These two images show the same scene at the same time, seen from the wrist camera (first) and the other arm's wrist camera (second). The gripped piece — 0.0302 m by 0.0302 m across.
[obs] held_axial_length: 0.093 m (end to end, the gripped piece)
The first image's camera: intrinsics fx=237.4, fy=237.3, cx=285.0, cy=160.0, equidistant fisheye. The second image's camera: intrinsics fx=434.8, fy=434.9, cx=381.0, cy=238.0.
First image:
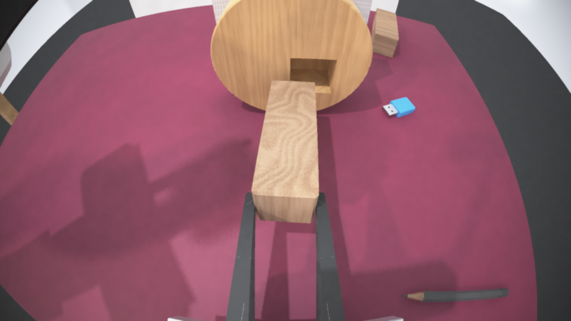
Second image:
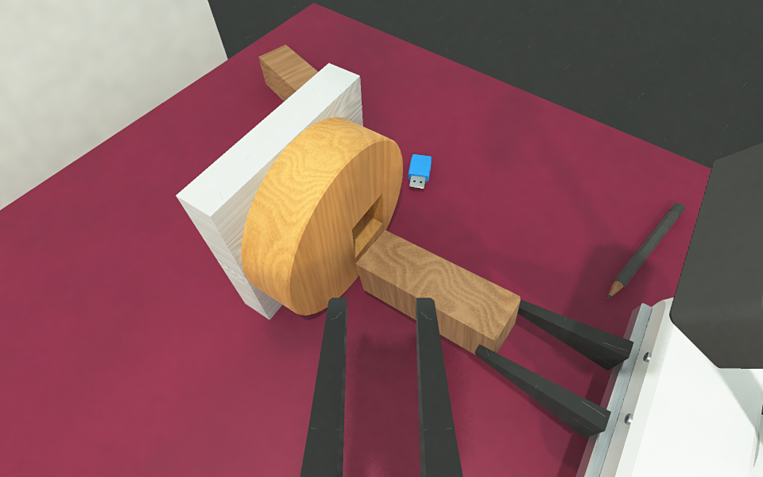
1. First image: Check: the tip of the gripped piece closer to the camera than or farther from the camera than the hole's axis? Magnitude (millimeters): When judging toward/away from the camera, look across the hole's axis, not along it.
9.1 mm farther
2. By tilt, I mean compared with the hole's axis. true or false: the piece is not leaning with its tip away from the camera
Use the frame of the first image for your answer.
false
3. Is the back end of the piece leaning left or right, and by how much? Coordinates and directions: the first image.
Left, 2°
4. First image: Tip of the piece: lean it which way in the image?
Left
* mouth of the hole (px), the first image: x=312, y=76
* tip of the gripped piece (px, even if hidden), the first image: x=292, y=97
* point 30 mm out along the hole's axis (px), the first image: x=314, y=104
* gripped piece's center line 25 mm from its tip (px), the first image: x=291, y=119
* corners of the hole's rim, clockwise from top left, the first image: x=290, y=58, x=337, y=60, x=330, y=93, x=289, y=92
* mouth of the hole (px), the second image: x=368, y=226
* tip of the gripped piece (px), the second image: x=372, y=259
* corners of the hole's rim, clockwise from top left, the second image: x=382, y=192, x=382, y=223, x=355, y=258, x=351, y=229
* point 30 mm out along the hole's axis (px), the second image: x=408, y=247
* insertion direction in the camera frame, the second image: [-0.84, -0.45, 0.31]
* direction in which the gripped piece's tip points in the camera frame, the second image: [-0.80, -0.40, 0.45]
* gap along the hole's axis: 12.5 mm
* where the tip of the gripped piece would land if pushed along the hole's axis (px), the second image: x=356, y=250
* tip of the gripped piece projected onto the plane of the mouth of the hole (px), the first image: x=292, y=86
